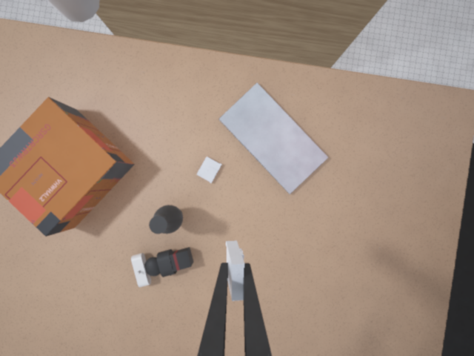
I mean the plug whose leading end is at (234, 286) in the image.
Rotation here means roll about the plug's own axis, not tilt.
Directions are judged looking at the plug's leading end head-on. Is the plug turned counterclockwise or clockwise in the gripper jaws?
Clockwise
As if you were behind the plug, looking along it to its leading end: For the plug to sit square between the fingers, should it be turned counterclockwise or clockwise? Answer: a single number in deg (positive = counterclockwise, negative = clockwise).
-8
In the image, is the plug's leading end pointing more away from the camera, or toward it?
Away
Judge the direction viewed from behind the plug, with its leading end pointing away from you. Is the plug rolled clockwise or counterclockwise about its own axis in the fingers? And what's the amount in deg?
Counterclockwise, 8°
